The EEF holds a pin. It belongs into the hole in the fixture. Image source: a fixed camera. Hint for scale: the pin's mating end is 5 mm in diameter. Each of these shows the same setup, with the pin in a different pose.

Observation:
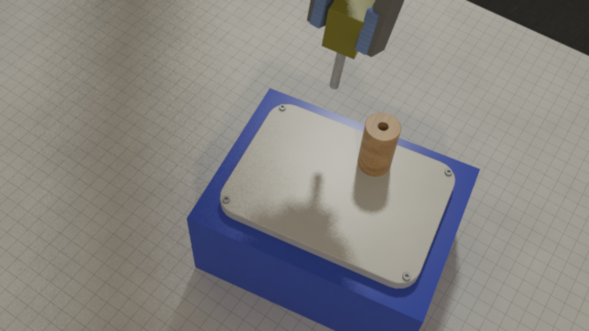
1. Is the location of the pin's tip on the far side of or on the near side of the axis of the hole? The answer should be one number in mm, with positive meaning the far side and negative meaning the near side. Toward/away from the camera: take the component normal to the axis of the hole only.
13.4
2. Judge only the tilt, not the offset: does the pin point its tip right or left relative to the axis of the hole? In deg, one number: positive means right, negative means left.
-3

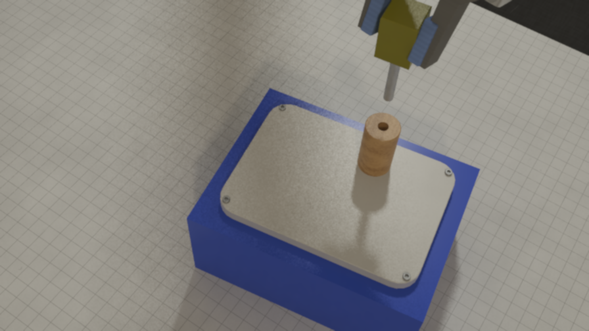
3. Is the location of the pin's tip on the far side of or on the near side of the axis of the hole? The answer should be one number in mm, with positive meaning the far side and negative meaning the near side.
3.4
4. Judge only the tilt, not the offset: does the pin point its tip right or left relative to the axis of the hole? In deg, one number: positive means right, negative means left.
1

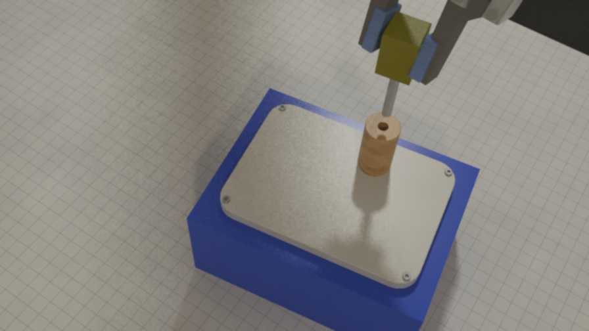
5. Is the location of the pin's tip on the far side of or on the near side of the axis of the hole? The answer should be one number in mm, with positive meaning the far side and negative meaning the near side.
0.0
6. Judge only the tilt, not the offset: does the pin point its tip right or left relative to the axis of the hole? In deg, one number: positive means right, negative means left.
0

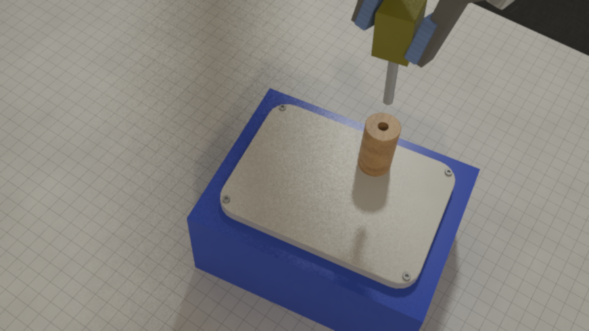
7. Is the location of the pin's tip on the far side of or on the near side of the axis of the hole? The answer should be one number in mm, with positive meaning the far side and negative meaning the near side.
-3.2
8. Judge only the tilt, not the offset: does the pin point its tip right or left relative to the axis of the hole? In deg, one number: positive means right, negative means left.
4
